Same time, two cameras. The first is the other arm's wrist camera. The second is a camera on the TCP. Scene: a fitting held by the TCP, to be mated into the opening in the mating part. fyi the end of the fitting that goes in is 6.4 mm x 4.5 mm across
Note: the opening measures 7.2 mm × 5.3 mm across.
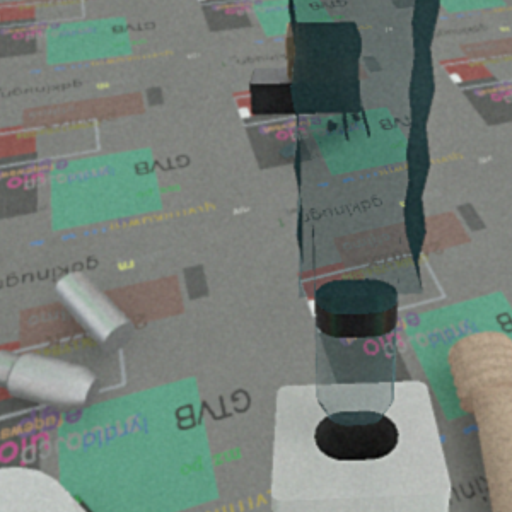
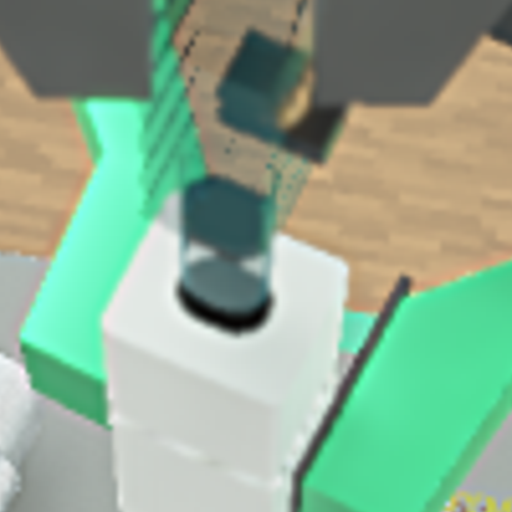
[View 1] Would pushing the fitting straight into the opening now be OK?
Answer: Yes. It's lined up and straight, so guide it straight in.
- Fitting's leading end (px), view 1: [355, 409]
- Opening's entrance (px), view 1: [356, 434]
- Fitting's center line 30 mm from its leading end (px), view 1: [358, 55]
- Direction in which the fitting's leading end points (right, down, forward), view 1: [0.00, 0.91, 0.41]
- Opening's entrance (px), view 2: [225, 296]
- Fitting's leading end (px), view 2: [225, 284]
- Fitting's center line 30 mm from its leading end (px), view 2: [230, 72]
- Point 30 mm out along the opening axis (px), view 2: [228, 88]
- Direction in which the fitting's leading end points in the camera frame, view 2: [0.03, 0.47, 0.88]
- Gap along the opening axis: 2.6 mm
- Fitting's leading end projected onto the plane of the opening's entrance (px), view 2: [225, 299]
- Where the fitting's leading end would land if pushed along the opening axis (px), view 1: [355, 432]
